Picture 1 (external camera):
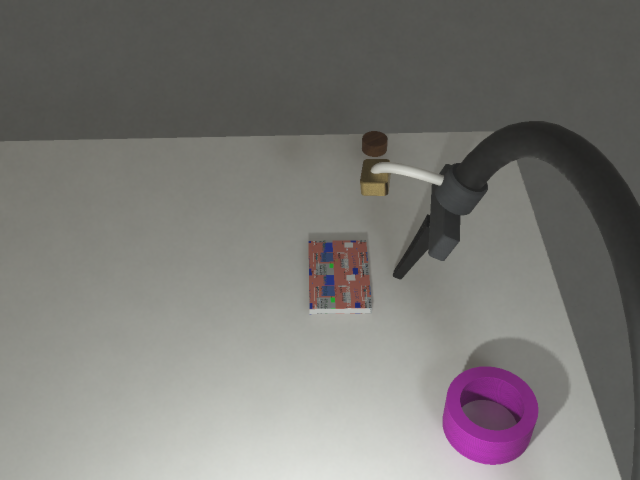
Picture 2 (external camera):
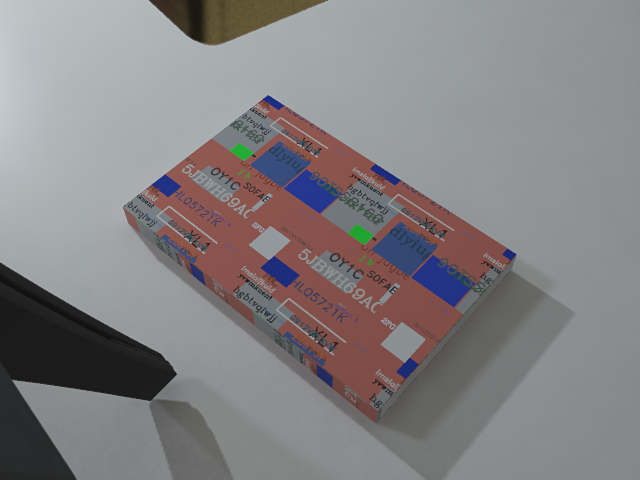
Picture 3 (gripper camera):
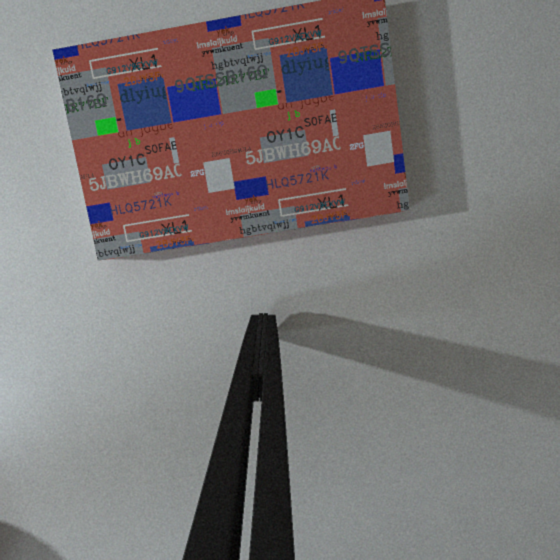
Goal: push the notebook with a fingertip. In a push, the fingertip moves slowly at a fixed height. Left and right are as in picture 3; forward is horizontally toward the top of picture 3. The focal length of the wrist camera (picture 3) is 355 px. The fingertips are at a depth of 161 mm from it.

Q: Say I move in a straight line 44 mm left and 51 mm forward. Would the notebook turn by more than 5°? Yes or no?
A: Yes

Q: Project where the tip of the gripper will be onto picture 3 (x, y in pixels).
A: (163, 211)

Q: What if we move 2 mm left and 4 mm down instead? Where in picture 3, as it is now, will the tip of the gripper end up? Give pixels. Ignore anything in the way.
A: (259, 322)
